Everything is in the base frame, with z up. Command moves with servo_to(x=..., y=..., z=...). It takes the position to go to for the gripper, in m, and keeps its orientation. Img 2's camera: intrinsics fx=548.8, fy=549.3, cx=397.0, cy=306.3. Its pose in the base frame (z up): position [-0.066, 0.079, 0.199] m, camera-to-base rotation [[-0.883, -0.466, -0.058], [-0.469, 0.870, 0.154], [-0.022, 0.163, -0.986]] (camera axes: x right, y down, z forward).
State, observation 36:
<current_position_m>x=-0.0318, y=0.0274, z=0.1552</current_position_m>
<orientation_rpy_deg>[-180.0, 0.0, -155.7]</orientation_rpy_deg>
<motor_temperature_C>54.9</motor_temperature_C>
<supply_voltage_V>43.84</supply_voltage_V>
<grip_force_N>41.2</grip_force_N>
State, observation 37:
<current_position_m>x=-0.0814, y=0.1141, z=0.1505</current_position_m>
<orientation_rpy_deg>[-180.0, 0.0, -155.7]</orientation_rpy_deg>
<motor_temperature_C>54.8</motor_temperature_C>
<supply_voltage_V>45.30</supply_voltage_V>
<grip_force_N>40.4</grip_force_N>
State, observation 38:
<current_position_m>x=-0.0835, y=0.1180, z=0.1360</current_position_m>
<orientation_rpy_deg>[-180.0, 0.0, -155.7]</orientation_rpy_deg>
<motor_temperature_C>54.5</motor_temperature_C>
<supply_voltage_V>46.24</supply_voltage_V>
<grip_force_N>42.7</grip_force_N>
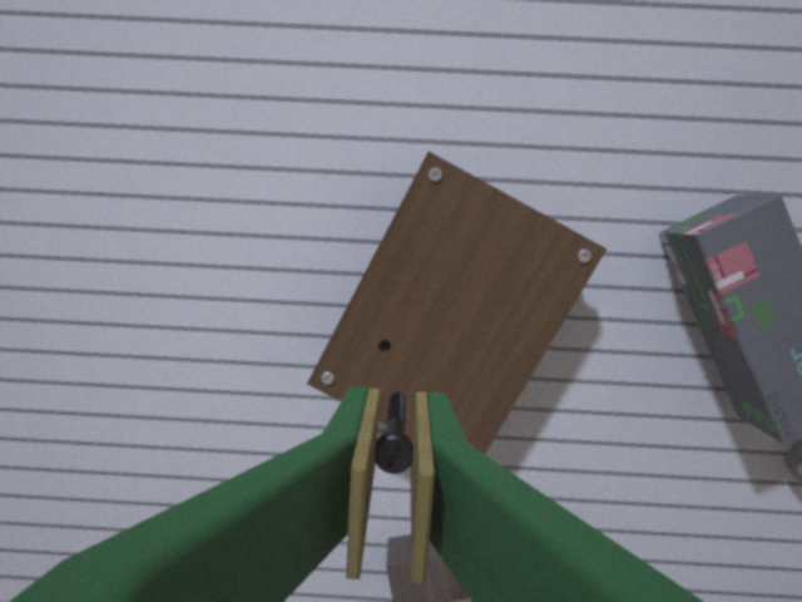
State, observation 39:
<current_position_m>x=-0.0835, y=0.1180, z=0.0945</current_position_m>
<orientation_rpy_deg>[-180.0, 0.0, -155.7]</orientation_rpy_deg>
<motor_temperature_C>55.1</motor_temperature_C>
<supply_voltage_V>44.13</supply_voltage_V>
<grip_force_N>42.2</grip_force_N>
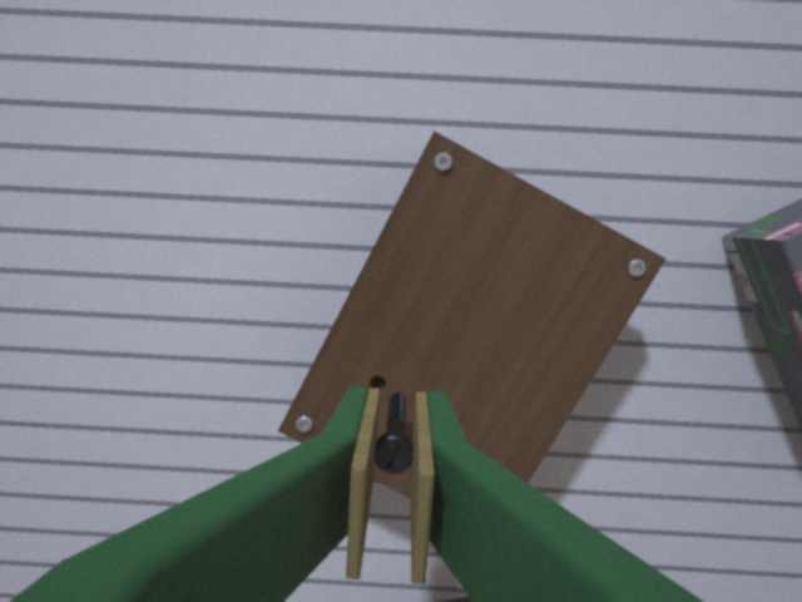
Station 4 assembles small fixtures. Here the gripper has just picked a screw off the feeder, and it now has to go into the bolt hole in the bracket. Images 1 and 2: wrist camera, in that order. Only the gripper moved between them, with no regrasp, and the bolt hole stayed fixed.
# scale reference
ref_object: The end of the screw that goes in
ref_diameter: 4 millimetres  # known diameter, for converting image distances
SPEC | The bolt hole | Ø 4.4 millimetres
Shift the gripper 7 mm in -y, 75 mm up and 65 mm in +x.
servo_to(x=-0.0185, y=0.1110, z=0.1695)
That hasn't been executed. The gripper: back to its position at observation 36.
servo_to(x=-0.0318, y=0.0274, z=0.1552)
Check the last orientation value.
[-180.0, 0.0, -155.7]
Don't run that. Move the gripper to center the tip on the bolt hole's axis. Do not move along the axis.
servo_to(x=-0.0782, y=0.1195, z=0.0945)
